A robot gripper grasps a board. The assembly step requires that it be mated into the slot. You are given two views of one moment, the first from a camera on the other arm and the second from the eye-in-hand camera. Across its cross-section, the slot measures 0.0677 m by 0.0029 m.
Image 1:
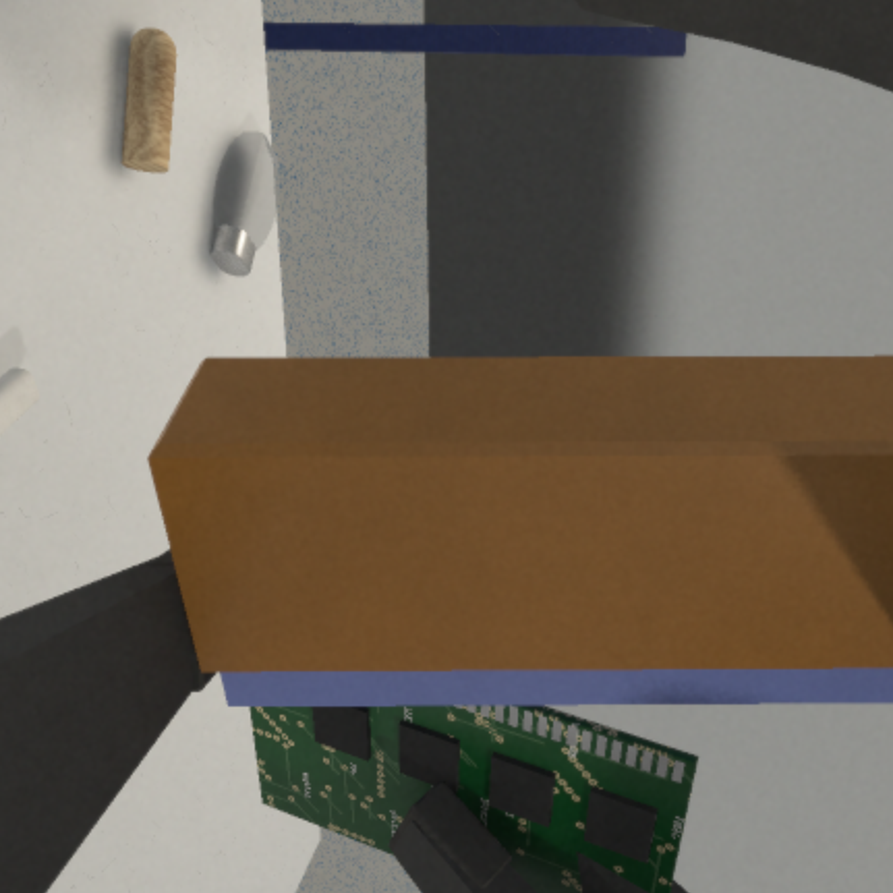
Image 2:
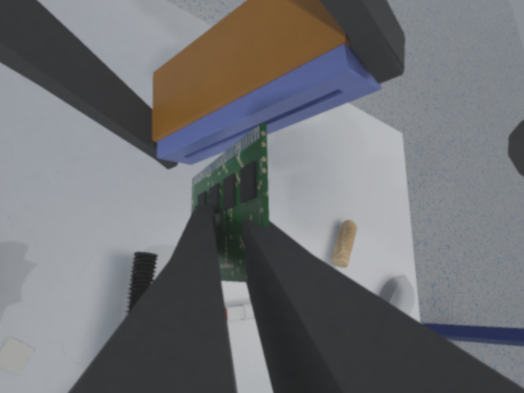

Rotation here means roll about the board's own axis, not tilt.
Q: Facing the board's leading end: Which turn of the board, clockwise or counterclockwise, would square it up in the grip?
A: clockwise
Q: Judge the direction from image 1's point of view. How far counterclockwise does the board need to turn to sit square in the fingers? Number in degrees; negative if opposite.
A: -18.3
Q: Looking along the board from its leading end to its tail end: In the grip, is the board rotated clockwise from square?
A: no
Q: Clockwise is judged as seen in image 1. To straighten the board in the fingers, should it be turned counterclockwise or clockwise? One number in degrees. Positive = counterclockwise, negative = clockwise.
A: -18.3
